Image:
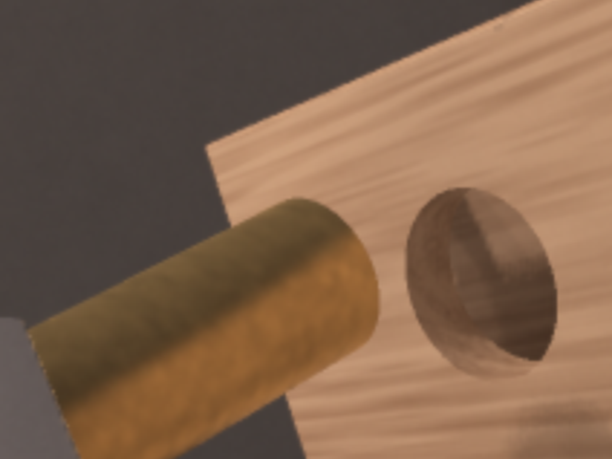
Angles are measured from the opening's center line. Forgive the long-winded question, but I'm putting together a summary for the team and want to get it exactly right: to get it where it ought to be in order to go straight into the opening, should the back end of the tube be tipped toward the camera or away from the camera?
Away

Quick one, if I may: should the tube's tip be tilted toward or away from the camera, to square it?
Toward

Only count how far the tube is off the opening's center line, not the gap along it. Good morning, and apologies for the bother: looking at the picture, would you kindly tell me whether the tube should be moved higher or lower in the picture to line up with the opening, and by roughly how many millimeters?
Lower, by 4 mm

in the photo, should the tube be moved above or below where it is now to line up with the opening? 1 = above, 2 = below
2

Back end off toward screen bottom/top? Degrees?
Toward screen bottom, 6°
